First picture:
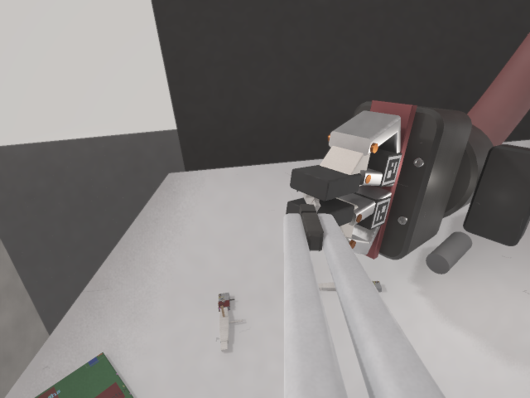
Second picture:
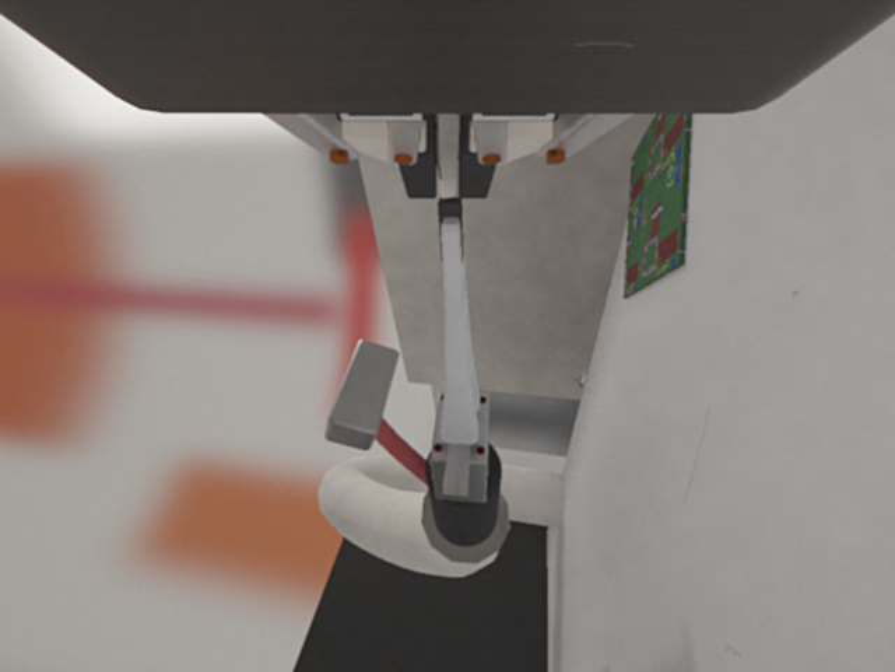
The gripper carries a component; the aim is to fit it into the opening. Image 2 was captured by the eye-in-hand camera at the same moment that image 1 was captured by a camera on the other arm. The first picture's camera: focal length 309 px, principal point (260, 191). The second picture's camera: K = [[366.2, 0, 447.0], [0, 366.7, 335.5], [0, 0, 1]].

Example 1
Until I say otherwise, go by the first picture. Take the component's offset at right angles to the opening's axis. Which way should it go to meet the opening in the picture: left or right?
Left

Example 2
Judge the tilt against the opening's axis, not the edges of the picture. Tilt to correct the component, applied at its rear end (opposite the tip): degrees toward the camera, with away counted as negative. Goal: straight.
3°

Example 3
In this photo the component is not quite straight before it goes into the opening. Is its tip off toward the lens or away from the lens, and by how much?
Toward the lens, 3°

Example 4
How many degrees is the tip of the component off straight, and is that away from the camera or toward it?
3°, toward the camera
